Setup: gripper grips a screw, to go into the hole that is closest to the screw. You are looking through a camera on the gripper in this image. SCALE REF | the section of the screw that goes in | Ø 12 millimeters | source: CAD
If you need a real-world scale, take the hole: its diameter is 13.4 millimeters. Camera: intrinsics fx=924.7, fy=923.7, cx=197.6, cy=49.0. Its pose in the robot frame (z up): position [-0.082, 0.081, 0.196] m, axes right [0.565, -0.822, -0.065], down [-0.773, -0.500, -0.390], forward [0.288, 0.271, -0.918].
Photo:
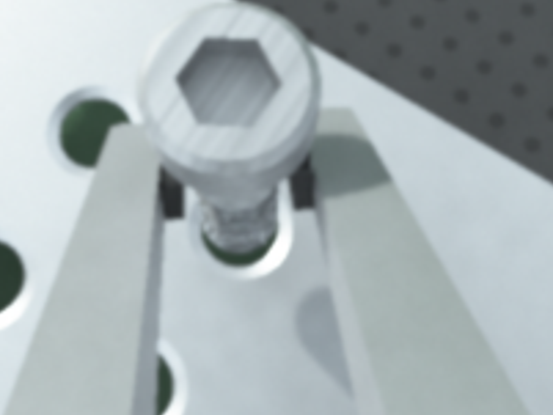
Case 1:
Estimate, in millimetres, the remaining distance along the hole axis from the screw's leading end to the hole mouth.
Hard to tell when looking along the axis: about 1 to 18 mm. A side view would help.
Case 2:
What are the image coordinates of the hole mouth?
x=239, y=226
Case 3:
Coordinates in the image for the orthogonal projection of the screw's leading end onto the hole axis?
x=237, y=213
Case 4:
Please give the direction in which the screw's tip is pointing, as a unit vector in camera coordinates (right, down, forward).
[0.06, 0.39, 0.92]
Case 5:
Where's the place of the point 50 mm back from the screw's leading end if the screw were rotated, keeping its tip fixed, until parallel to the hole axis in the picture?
x=228, y=113
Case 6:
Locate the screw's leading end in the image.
x=239, y=216
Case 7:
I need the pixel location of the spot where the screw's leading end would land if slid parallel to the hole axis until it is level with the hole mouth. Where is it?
x=240, y=229
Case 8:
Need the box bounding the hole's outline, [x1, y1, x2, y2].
[199, 187, 279, 266]
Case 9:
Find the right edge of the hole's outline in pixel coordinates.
x=279, y=226
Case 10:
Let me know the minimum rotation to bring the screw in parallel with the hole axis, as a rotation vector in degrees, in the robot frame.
[0, 0, 0]
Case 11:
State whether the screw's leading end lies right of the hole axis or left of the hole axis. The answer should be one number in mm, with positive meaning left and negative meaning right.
-0.2
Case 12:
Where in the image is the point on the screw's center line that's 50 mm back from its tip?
x=230, y=112
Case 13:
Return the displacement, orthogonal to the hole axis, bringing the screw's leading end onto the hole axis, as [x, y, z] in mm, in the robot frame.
[0.3, 0.5, 0.0]
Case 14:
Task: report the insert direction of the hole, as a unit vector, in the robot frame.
[0.00, 0.00, -1.00]
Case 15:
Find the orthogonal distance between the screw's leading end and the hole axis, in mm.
0.6 mm
